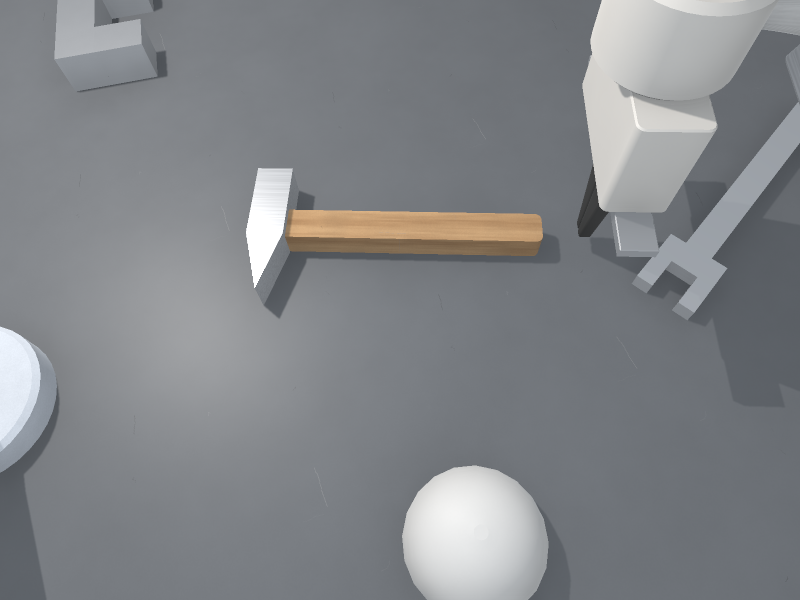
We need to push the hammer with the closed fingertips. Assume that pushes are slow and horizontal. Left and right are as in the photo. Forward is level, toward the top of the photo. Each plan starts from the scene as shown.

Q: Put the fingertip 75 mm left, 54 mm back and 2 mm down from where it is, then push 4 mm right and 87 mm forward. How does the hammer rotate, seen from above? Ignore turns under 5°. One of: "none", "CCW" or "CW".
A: CCW

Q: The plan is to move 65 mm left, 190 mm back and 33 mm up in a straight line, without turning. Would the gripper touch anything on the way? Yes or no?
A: No

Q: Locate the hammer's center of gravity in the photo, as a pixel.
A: [286, 224]

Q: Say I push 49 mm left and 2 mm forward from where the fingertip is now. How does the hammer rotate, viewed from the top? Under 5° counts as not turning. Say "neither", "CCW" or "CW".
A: neither

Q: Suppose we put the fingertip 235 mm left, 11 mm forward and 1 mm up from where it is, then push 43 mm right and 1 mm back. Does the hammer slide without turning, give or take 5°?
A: Yes.

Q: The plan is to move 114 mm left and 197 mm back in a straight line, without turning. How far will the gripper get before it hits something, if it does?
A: About 165 mm
